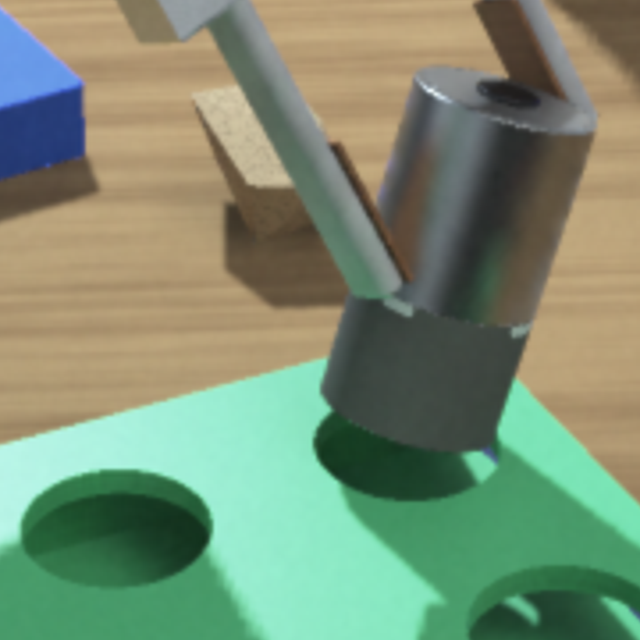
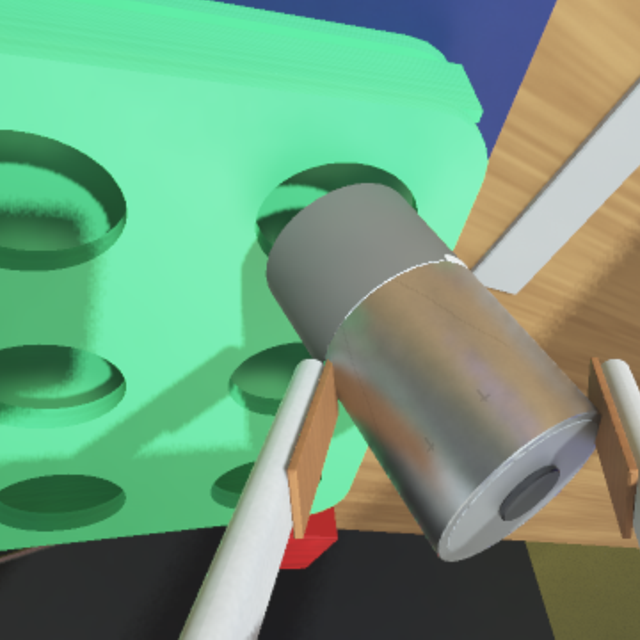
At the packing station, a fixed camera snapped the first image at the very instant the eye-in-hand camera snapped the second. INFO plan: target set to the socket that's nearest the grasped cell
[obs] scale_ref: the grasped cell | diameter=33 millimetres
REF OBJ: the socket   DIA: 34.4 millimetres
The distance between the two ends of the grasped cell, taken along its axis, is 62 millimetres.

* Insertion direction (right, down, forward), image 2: [-0.25, -0.69, 0.68]
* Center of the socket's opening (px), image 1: (406, 444)
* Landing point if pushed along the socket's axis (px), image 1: (405, 444)
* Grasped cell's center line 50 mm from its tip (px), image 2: (485, 434)
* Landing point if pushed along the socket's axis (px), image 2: (337, 224)
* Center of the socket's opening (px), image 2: (339, 225)
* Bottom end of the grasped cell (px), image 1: (406, 413)
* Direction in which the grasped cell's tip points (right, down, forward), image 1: [-0.24, 0.90, 0.37]
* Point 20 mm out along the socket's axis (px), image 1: (410, 354)

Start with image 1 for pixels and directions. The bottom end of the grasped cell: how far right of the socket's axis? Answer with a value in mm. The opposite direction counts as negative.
0
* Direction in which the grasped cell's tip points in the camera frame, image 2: [-0.57, -0.59, 0.57]
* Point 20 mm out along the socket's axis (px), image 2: (351, 296)
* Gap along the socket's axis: 7 mm

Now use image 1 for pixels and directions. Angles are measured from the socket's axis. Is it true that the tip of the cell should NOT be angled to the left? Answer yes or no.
yes

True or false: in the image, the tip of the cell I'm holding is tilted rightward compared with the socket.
False

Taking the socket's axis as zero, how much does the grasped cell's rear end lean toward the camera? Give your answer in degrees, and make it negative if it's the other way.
-15

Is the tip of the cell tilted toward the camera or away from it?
toward
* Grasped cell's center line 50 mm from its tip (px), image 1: (488, 157)
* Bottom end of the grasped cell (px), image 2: (341, 248)
